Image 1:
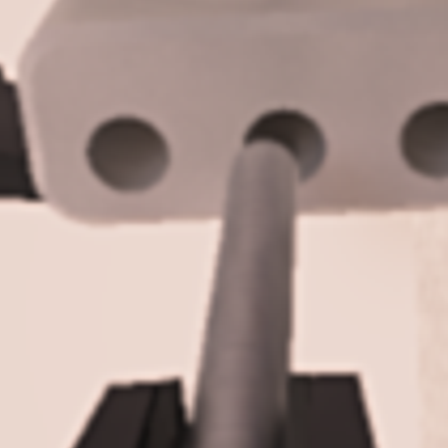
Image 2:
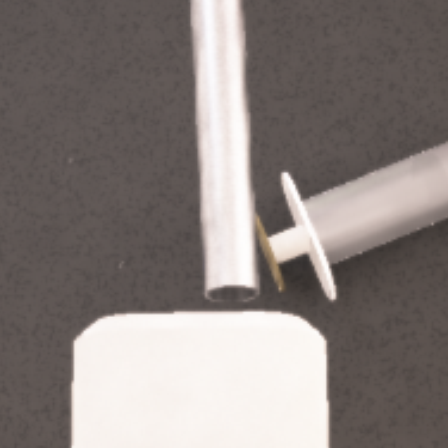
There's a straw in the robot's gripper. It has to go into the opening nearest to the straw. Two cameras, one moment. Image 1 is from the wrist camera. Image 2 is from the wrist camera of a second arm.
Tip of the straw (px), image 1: x=264, y=173
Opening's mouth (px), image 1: x=284, y=148
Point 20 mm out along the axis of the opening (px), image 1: x=280, y=232
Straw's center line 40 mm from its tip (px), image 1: x=244, y=380
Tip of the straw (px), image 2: x=232, y=293
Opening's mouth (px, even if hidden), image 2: x=242, y=371
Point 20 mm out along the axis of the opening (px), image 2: x=240, y=206
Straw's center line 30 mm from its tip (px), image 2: x=219, y=53
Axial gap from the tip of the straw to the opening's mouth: 9 mm
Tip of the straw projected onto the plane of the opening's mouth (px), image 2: x=232, y=368
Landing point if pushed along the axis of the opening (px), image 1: x=267, y=139

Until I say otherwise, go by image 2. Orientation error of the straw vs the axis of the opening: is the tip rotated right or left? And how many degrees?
Right, 3 degrees

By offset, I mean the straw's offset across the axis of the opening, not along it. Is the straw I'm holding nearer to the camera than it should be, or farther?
It's nearer than it should be.

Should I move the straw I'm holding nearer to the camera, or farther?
I should move it farther.

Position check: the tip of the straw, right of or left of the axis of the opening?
Left
